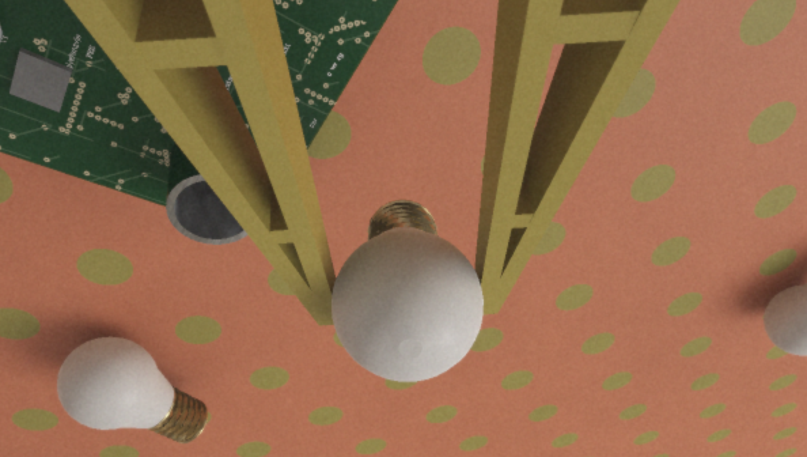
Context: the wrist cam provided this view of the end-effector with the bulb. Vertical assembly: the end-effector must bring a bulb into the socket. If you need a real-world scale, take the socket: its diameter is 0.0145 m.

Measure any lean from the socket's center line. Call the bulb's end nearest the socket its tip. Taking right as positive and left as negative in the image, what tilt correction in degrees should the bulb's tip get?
-9°
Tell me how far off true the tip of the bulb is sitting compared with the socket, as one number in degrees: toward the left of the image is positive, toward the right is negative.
-9°
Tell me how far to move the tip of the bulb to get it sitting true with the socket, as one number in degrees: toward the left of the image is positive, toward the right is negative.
9°
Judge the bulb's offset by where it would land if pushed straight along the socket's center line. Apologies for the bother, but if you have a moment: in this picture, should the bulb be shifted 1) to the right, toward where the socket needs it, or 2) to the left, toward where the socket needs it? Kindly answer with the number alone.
2
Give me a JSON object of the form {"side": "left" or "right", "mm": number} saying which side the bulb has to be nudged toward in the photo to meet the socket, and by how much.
{"side": "left", "mm": 35.7}
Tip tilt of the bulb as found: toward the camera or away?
As found, the tip is tilted 18° away from the camera.
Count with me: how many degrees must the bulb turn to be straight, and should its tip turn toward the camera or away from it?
18 degrees, toward the camera.
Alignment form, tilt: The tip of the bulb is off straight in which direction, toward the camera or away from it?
The tip is off straight by 18° away from the camera.
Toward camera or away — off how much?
5.7 mm away from the camera.
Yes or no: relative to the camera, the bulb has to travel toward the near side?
Yes
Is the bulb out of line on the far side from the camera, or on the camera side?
On the far side from the camera, 5.7 mm.
